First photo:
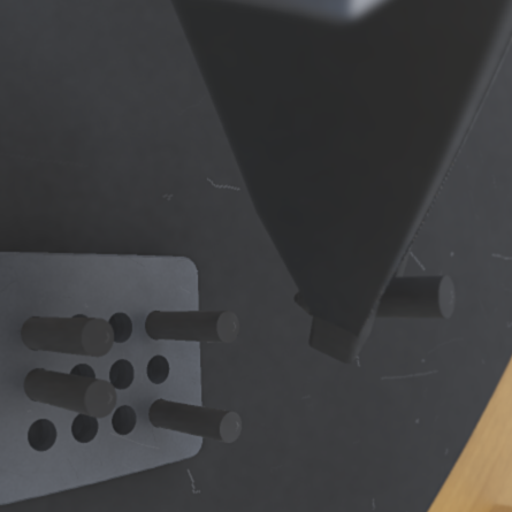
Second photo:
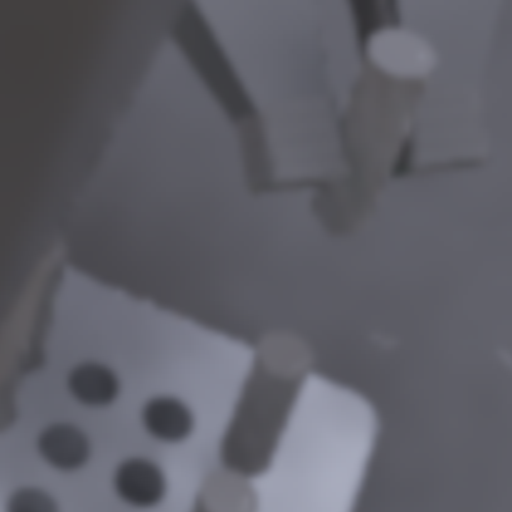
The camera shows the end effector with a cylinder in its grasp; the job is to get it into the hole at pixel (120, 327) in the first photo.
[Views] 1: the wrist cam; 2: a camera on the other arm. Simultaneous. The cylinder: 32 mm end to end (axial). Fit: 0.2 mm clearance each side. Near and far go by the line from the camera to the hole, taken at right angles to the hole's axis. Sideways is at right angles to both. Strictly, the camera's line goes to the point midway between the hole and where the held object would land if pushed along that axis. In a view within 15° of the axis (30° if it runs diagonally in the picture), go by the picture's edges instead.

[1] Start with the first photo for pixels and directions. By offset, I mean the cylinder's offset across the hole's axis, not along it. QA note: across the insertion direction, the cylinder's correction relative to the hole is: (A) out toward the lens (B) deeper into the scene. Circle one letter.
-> A
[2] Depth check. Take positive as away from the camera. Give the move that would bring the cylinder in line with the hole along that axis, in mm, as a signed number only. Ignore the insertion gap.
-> -10.9
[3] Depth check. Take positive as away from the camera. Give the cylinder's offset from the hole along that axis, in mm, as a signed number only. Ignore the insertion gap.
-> +10.9
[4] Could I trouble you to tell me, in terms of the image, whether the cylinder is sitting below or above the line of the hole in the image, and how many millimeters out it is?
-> Above, 6.4 mm
